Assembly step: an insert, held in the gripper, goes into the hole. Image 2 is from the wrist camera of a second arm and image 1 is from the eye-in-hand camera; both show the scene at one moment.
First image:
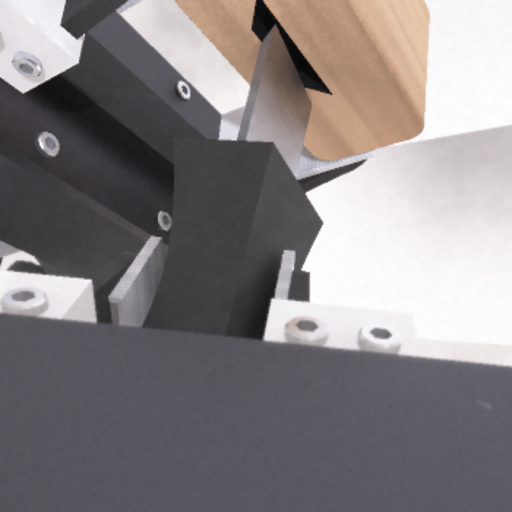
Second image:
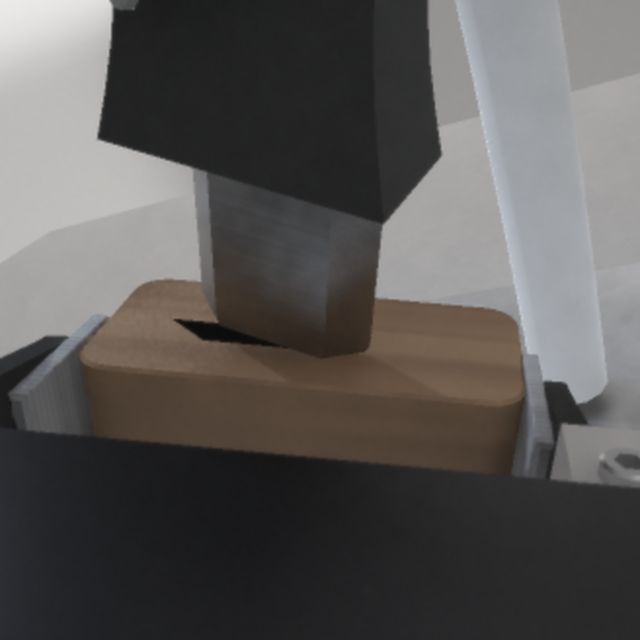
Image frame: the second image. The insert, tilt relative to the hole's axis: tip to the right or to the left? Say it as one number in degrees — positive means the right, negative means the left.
-1

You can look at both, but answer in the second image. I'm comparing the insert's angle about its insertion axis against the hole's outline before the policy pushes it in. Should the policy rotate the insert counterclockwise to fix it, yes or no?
Yes.

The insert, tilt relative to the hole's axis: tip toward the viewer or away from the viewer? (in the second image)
away

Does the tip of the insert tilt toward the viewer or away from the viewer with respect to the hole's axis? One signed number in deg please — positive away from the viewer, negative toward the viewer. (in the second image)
+10

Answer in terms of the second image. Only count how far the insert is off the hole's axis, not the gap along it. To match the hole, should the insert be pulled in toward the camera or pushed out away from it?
Pushed out

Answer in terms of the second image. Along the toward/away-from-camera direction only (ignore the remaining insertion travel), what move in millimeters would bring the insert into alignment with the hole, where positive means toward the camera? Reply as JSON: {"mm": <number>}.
{"mm": -1.5}
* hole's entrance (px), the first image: (286, 53)
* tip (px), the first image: (285, 66)
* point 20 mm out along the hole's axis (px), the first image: (274, 148)
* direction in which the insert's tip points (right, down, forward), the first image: [0.21, -0.97, 0.13]
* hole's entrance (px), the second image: (267, 336)
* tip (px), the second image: (277, 333)
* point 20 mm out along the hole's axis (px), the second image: (260, 173)
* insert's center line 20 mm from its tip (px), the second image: (277, 180)
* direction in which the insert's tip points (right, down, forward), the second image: [-0.12, 0.70, 0.71]
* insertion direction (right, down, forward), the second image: [-0.07, 0.81, 0.58]
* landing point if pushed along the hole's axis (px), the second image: (277, 341)
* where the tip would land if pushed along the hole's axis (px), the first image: (285, 61)

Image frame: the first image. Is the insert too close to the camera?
No.
